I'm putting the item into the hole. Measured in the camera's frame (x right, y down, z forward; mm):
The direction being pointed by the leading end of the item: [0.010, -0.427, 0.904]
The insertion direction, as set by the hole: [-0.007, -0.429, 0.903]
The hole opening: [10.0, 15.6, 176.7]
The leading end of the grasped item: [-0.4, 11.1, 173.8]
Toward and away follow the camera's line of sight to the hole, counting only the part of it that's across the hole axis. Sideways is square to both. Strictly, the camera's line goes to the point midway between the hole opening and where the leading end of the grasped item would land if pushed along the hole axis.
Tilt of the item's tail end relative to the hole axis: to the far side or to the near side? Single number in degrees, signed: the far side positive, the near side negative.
0

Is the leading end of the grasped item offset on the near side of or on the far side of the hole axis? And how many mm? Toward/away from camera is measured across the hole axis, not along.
Near side, 6.0 mm

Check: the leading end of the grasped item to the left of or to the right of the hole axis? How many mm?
Left, 10.0 mm

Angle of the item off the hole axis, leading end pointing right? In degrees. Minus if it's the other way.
1
